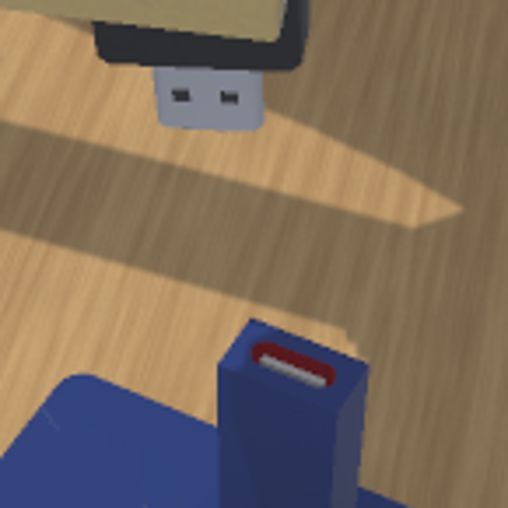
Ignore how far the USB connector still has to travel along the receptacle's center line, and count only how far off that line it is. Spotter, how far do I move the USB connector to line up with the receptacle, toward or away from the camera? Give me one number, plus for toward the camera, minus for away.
-4.5 mm
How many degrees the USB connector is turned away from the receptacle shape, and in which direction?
19° counterclockwise
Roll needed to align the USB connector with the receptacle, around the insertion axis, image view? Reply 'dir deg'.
cw 19
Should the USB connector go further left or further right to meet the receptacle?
right
